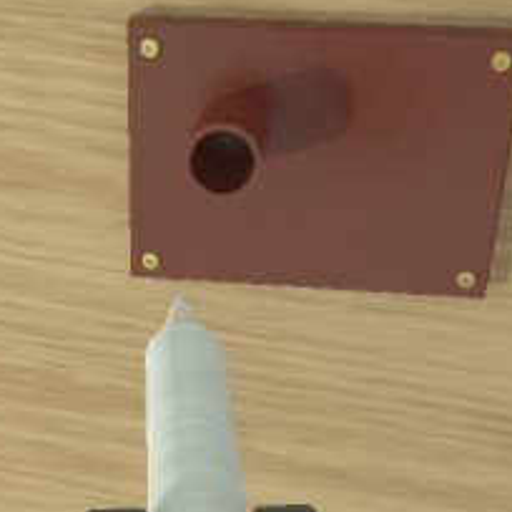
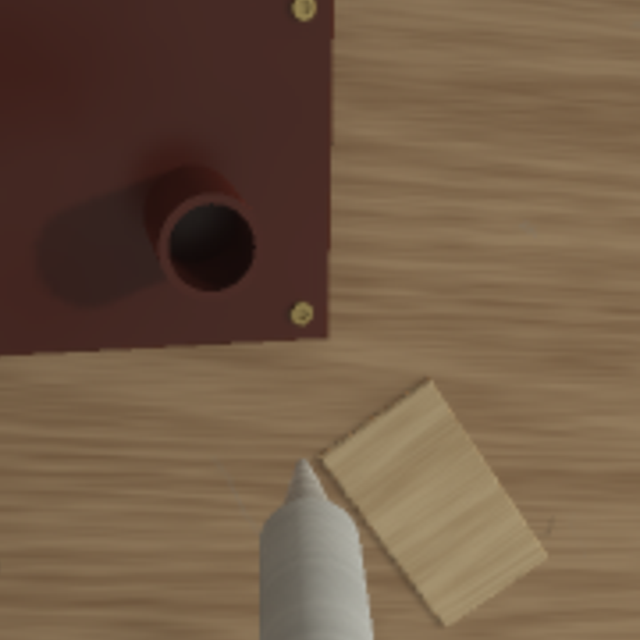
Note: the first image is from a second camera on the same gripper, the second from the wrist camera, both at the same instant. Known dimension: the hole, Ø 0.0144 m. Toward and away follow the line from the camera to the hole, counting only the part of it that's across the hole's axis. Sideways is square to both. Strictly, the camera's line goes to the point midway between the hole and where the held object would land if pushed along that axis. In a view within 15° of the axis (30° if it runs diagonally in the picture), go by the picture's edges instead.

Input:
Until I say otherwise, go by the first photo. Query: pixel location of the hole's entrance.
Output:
(222, 162)

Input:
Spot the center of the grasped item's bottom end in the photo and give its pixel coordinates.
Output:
(179, 299)

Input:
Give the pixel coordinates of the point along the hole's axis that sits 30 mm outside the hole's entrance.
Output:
(207, 212)

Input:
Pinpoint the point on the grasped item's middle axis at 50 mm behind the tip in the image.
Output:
(192, 467)

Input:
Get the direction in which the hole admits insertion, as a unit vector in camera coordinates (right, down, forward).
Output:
[0.14, -0.54, 0.83]

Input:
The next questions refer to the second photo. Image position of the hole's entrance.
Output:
(211, 248)

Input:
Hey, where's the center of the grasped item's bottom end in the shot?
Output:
(302, 464)

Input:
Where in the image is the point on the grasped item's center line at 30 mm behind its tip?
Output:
(312, 587)

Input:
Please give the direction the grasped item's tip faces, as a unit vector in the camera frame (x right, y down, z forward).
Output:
[-0.02, -0.51, 0.86]

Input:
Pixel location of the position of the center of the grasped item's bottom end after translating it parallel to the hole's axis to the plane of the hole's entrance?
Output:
(205, 282)

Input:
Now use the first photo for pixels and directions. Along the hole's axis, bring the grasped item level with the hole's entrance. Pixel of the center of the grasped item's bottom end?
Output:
(228, 137)

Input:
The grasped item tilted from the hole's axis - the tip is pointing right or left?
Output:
Left

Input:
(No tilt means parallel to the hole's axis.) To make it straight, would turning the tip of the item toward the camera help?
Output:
Yes

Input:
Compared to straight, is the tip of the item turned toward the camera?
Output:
No

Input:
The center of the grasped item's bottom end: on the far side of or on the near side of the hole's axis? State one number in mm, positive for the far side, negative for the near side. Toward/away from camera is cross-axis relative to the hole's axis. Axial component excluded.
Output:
-6

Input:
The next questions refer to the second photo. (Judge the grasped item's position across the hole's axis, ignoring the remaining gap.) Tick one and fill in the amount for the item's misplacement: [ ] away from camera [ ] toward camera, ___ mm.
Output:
Away from camera, 4 mm

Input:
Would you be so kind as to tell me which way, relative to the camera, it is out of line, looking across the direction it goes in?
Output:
Away from the camera
